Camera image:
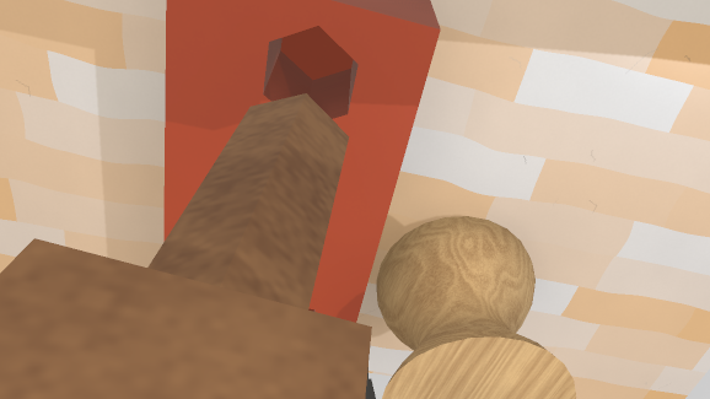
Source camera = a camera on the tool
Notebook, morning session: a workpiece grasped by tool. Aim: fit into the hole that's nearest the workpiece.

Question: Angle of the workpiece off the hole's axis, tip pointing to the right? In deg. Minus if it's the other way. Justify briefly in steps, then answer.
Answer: Tip at [295, 146]
50 mm back along its center line: [246, 267]
If it were straight, that would be at [266, 271]
The difference has a component of 19.9 px to the left
At about 6.2 px/mm, that's 19.9 / 6.2 = 3.2 mm
Its back end leans asin(3.2 / 50) = 4° that way, so its tip points to the right
So: 4
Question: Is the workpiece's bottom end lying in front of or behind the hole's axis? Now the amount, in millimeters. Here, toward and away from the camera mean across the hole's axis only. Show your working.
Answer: Tip at [295, 146], hole at [309, 79]
Gap along the axis ≈ 29.3 mm
Pushed straight in, it lands at [306, 101]
Its miss has a component of 22.4 px away from the viewer
Scale that way ≈ 3.78 px/mm
Offset = 22.4 / 3.78 = 5.9 mm
So: Behind, 5.9 mm
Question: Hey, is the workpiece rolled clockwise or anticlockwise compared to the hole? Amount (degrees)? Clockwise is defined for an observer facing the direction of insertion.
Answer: Clockwise, 3°
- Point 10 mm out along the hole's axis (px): [306, 92]
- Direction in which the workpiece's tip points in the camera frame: [0.05, -0.64, 0.77]
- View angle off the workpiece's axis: 25°
